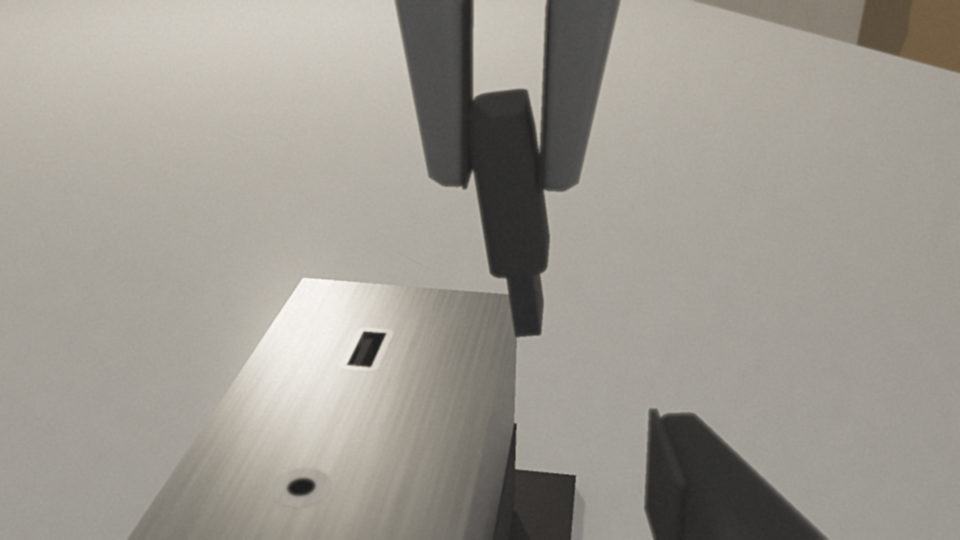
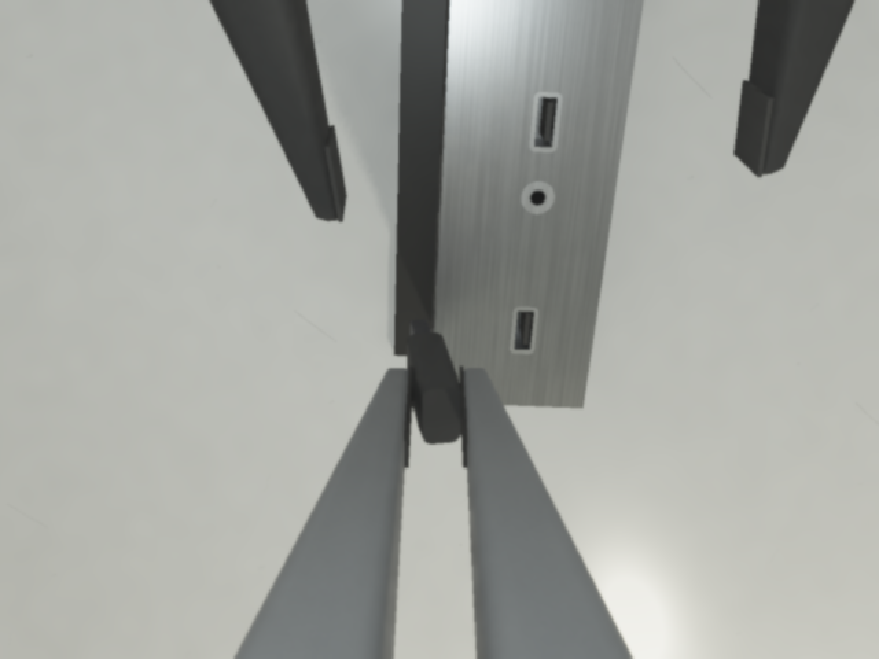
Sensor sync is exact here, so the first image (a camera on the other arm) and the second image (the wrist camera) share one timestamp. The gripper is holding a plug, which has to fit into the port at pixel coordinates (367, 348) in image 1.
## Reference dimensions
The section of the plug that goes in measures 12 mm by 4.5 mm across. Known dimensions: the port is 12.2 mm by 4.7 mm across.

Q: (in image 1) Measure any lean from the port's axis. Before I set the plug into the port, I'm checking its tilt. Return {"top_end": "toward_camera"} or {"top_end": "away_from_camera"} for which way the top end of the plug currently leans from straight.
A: {"top_end": "away_from_camera"}

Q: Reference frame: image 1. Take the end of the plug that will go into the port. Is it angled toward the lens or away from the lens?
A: Toward the lens

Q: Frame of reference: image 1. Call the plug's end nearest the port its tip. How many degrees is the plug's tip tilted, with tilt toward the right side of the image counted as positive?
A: 9°

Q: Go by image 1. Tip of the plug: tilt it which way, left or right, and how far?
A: 9° to the left

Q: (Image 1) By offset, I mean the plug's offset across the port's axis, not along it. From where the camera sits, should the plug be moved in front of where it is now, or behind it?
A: behind

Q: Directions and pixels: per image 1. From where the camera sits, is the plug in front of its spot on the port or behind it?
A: in front

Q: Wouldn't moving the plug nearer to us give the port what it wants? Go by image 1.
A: No

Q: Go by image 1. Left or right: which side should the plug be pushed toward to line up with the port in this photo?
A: left

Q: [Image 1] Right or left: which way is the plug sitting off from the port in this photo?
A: right

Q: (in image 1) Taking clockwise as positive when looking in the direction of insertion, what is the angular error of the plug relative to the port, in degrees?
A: -3°
